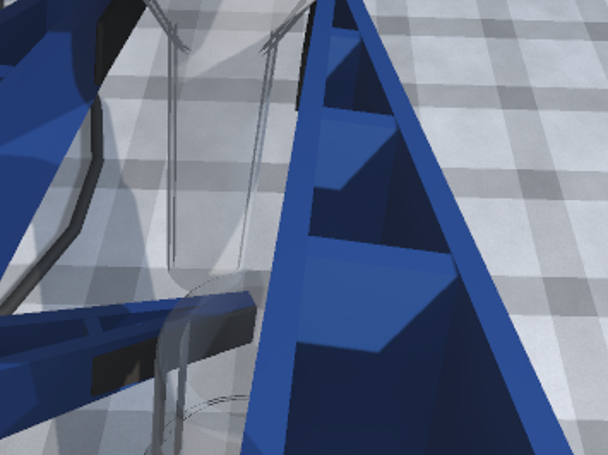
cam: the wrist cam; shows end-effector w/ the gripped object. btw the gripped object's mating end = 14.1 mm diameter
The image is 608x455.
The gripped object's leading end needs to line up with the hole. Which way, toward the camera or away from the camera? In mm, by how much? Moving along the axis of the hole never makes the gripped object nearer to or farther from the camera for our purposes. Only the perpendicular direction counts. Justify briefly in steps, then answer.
Tip at [206, 262], hole at [257, 347]
Gap along the axis ≈ 5.1 mm
Pushed straight in, it lands at [204, 288]
Its miss has a component of 55.8 px away from the camera
Scale that way ≈ 5.85 px/mm
Offset = 55.8 / 5.85 = 9.5 mm
So: 9.5 mm toward

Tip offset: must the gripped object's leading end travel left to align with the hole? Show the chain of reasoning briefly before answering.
Tip at [206, 262], hole at [257, 347]
Gap along the axis ≈ 5.1 mm
Pushed straight in, it lands at [204, 288]
Its miss has a component of 58.0 px left
Scale that way ≈ 7.04 px/mm
Offset = 58.0 / 7.04 = 8.2 mm
So: No

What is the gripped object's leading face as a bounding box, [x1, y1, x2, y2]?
[167, 233, 245, 294]

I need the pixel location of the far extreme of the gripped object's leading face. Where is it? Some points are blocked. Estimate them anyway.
[210, 233]

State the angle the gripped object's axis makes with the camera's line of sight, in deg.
44

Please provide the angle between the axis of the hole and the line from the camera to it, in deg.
39
